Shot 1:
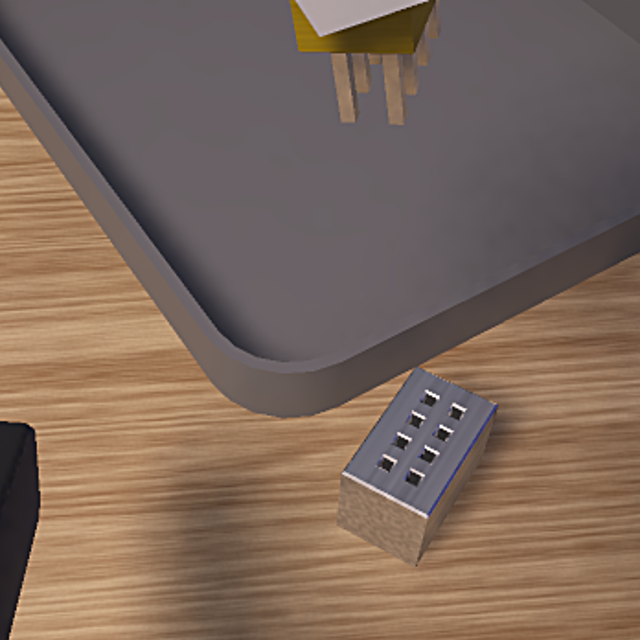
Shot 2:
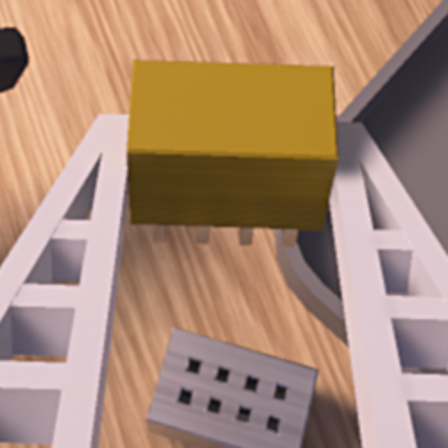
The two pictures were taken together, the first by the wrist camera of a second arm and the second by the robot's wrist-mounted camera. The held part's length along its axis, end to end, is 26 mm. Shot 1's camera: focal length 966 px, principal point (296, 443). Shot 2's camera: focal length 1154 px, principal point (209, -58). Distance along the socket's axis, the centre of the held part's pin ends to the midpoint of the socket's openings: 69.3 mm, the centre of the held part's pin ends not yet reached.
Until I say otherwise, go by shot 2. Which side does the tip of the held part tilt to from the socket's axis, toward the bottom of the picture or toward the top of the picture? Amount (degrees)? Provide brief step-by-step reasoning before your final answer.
Tip at (224, 219)
20 mm back along its center line: (230, 134)
If it were straight, that would be at (228, 167)
The difference has a component of 34.0 px toward the top of the picture
At about 9.11 px/mm, that's 34.0 / 9.11 = 3.7 mm
Its rear end leans asin(3.7 / 20) = 11° that way, so its tip points toward the bottom of the picture
So: down, 11°
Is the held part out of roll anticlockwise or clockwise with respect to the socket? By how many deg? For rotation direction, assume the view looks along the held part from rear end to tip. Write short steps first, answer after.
Across its tip, its midline runs from (154, 216) to (294, 221)
Matched to the socket, that would run from (157, 201) to (292, 237)
So it's rolled about 14° anticlockwise
So: anticlockwise, 14°
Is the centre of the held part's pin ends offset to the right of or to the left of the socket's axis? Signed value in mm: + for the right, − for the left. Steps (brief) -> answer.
Tip at (224, 219), socket at (233, 394)
Gap along the axis ≈ 69.3 mm
Pushed straight in, it lands at (216, 327)
Its miss has a component of 16.8 px to the left
Scale that way ≈ 5.86 px/mm
Offset = 16.8 / 5.86 = 2.9 mm
So: -2.9
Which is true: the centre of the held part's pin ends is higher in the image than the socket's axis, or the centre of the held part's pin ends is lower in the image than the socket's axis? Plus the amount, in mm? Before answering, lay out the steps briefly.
Tip at (224, 219), socket at (233, 394)
Gap along the axis ≈ 69.3 mm
Pushed straight in, it lands at (216, 327)
Its miss has a component of 67.1 px toward the top of the picture
Scale that way ≈ 6.16 px/mm
Offset = 67.1 / 6.16 = 10.9 mm
So: higher, 10.9 mm
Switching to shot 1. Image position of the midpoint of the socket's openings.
(421, 437)
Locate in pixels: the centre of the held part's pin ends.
(392, 74)
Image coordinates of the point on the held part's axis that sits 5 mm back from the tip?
(388, 31)
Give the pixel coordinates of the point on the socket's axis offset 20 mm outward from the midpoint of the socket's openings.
(437, 363)
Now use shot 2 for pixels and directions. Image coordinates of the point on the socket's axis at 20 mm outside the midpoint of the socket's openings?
(236, 376)
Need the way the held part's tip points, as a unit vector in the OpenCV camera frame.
[-0.02, 0.64, 0.77]
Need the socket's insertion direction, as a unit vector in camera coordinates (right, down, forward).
[-0.01, 0.48, 0.88]
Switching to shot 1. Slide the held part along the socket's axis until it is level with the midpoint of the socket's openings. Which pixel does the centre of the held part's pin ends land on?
(354, 435)
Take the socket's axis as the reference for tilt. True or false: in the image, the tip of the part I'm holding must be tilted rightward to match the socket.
False
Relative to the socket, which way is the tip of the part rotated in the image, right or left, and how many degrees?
Right, 11 degrees
